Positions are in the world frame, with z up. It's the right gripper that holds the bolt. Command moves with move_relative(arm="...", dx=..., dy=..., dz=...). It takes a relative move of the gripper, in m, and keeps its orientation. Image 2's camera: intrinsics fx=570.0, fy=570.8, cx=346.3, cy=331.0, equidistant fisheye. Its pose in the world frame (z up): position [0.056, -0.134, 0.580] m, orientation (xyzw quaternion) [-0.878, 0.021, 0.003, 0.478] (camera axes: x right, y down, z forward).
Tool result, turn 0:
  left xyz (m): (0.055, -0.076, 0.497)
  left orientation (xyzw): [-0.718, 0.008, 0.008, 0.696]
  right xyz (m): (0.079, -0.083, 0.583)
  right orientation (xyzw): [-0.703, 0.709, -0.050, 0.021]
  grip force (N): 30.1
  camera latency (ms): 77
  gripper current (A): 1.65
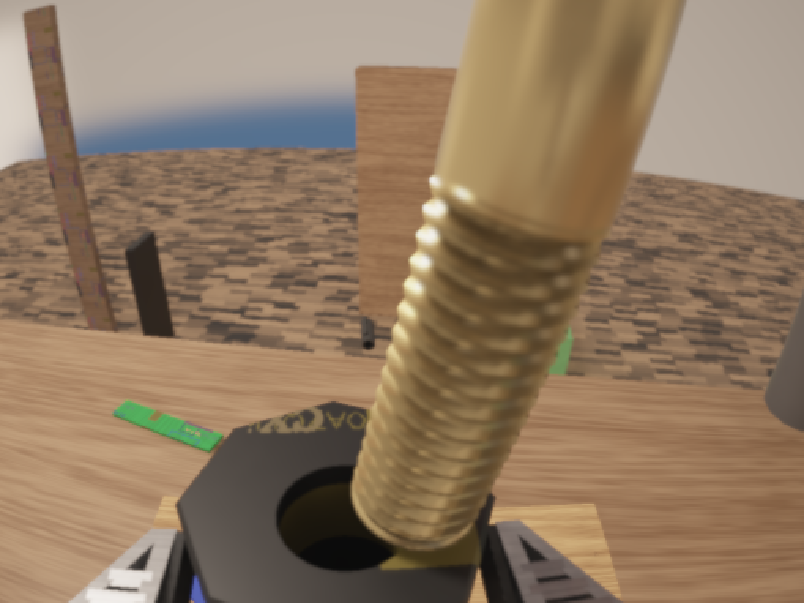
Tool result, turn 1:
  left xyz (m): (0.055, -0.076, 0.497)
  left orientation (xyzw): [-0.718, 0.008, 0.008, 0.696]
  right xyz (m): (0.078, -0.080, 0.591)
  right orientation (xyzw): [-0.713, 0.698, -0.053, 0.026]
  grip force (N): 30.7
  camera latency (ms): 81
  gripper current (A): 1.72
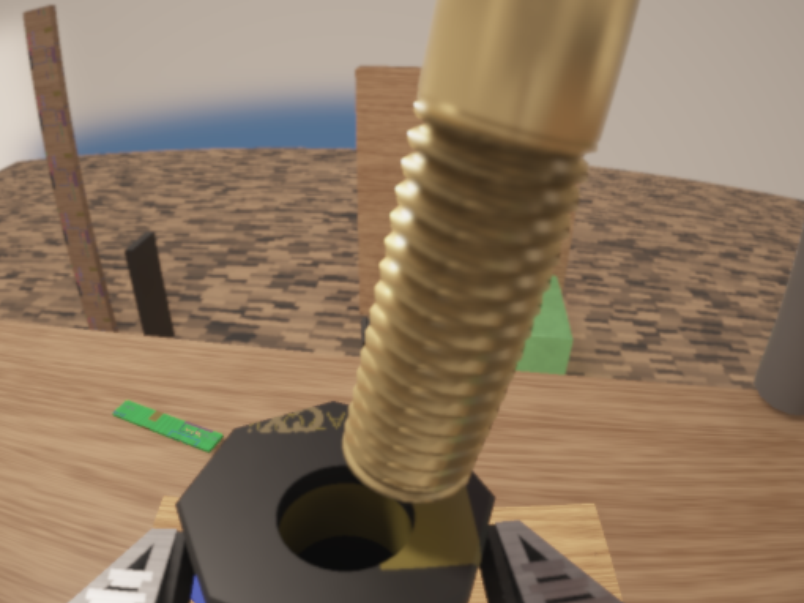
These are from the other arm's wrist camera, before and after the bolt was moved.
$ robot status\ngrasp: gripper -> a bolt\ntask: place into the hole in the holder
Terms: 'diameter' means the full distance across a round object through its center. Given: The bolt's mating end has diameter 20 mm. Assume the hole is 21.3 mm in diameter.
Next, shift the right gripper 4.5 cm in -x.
move_relative(arm="right", dx=-0.045, dy=0.000, dz=0.000)
